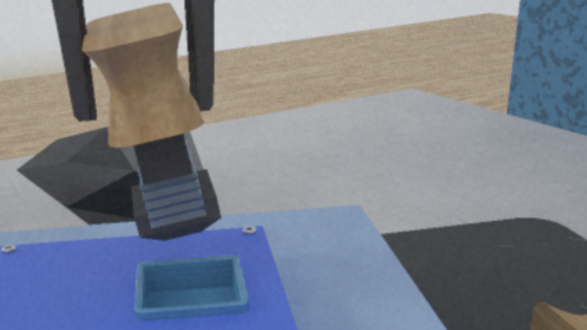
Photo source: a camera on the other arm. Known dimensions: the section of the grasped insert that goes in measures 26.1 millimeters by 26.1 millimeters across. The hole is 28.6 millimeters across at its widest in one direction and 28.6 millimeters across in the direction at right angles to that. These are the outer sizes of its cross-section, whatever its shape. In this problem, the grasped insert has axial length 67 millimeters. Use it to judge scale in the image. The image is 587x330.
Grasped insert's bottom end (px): [181, 228]
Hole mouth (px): [189, 281]
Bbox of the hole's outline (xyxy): [141, 257, 241, 307]
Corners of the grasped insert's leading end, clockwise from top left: [162, 225], [197, 217], [201, 232], [164, 241]
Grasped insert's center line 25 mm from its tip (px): [163, 158]
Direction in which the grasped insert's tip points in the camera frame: [0.21, 0.87, 0.44]
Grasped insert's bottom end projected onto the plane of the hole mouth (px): [183, 249]

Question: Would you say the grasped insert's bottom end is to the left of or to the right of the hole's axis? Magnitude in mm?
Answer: 1.3 mm left

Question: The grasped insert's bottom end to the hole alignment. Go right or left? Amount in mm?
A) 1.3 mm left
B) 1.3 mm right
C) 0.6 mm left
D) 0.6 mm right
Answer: B

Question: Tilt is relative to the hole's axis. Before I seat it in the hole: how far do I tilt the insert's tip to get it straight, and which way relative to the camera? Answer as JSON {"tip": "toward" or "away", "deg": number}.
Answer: {"tip": "toward", "deg": 2}

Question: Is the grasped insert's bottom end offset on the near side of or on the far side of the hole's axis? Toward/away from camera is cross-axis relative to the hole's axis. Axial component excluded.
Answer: Far side

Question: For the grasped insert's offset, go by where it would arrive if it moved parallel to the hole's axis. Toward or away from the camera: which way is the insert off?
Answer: Away from the camera

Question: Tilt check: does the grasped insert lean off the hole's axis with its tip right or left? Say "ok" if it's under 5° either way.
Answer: Right

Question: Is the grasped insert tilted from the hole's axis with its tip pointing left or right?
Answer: Right
